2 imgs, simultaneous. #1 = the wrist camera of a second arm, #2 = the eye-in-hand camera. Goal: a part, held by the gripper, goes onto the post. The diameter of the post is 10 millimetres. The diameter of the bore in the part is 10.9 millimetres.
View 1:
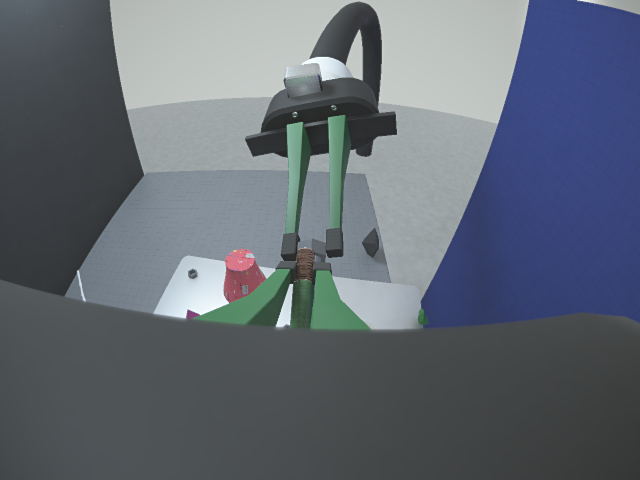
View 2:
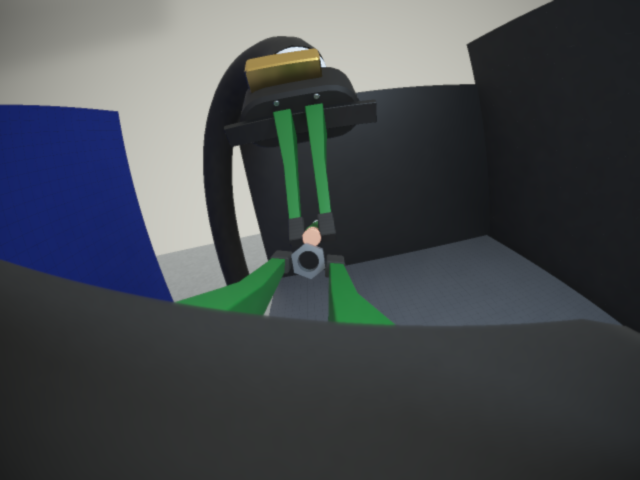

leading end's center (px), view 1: [311, 259]
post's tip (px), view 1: [305, 252]
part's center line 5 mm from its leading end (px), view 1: [311, 251]
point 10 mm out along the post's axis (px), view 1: [306, 236]
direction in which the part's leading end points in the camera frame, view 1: [-0.02, 0.86, -0.52]
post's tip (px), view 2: [311, 238]
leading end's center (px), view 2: [309, 259]
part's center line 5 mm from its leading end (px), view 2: [308, 260]
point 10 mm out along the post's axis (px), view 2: [310, 240]
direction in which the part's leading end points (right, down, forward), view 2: [0.02, -0.06, 1.00]
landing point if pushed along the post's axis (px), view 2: [309, 258]
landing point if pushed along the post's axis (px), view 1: [311, 262]

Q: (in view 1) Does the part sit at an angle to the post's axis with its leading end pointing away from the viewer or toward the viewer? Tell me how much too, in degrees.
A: away, 3°

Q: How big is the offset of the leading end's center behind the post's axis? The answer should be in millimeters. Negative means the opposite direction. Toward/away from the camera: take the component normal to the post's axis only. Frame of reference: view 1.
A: +11

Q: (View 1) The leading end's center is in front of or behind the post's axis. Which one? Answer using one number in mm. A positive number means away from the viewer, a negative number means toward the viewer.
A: +11

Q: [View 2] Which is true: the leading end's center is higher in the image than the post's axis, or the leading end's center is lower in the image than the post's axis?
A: lower

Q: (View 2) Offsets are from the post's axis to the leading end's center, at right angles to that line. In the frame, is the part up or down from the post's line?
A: It's down from the line in the frame.

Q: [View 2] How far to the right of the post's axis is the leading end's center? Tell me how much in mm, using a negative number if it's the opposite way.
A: -1
